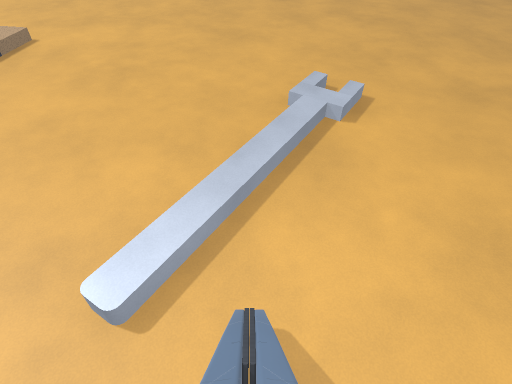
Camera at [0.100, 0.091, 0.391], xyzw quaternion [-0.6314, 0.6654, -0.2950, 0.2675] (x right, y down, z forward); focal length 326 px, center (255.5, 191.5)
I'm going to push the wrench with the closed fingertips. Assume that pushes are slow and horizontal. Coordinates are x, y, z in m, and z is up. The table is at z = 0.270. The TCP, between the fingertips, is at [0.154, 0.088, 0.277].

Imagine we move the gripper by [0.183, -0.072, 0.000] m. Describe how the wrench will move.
It slides, and turns counterclockwise by about 10° (seen from above).

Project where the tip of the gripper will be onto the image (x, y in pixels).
[330, 88]

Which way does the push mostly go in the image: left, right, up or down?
up
